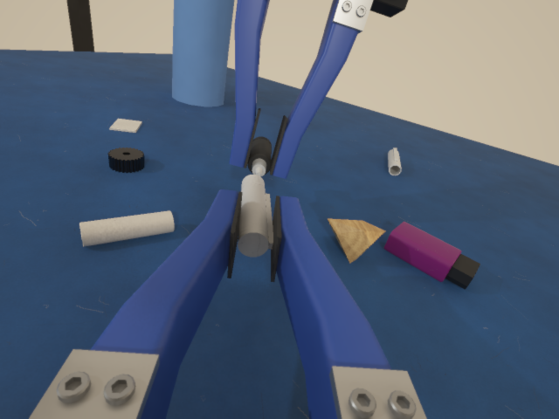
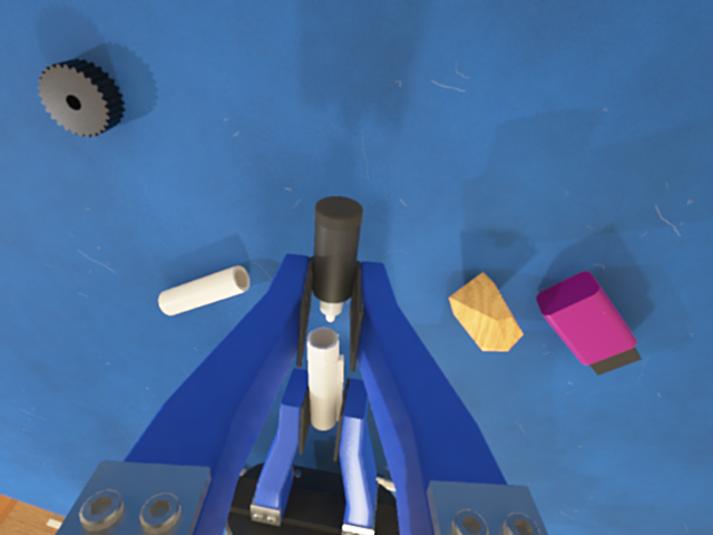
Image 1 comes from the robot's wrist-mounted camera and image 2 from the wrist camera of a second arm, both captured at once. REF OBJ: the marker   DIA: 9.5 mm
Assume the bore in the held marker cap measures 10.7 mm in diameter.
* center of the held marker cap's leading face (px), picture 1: (253, 184)
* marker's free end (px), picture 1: (258, 174)
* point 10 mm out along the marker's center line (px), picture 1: (257, 181)
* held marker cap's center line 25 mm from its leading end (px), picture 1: (253, 206)
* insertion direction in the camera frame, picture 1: [-0.02, -0.51, 0.86]
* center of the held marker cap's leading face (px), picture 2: (323, 337)
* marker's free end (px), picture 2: (330, 318)
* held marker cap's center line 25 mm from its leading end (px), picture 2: (323, 376)
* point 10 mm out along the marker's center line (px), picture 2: (328, 336)
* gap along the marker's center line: 12.5 mm
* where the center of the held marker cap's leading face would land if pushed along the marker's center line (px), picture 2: (324, 316)
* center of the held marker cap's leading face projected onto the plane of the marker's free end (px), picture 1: (254, 175)

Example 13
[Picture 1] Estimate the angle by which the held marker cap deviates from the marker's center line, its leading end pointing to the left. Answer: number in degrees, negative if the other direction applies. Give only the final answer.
3
